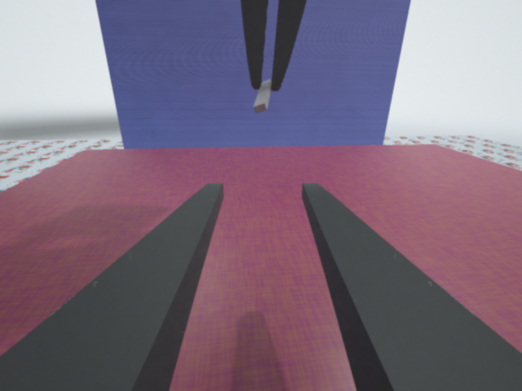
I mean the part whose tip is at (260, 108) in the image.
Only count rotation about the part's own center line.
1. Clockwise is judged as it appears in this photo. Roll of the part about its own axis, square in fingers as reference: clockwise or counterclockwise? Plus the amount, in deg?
Counterclockwise, 24°
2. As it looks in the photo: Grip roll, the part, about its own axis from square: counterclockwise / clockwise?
Counterclockwise
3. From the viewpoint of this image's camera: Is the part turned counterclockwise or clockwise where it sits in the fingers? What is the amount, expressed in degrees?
Counterclockwise, 24°
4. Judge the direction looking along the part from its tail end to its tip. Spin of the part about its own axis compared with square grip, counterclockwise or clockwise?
Clockwise
